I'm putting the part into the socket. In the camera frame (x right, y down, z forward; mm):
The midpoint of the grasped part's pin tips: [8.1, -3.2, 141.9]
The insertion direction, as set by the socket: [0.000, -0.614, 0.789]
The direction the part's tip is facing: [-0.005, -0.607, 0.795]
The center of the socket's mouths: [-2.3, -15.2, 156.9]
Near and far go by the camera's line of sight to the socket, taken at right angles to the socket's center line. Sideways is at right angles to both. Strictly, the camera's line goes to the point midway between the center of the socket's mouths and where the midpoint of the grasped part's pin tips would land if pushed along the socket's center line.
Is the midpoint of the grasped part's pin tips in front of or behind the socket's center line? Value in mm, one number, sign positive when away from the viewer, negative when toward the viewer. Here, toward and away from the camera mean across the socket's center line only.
1

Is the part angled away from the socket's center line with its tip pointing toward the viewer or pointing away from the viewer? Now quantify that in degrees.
away, 1°

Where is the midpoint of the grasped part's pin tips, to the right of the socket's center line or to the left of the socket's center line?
right
